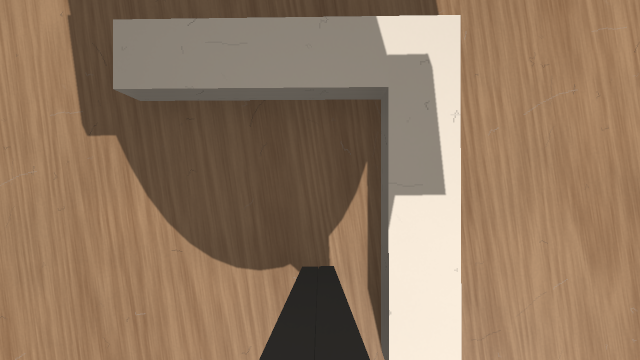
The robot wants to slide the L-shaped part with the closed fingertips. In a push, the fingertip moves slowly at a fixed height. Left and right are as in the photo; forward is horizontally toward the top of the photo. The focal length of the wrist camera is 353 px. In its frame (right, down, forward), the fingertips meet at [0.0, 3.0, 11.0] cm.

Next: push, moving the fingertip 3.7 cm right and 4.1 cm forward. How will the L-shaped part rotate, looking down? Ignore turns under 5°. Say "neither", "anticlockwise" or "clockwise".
anticlockwise
